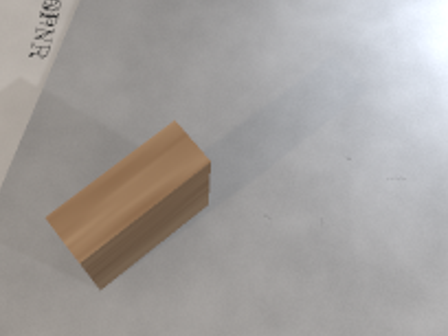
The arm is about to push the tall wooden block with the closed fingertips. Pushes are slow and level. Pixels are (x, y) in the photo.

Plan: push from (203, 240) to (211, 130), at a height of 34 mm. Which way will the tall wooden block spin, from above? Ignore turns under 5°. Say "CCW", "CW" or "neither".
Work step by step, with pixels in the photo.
In the photo, it goes mostly up.
The center of mass is at (135, 210).
The push's line passes right of the center of mass.
Pushing up, right of the center of mass, turns it counterclockwise.
Answer: CCW
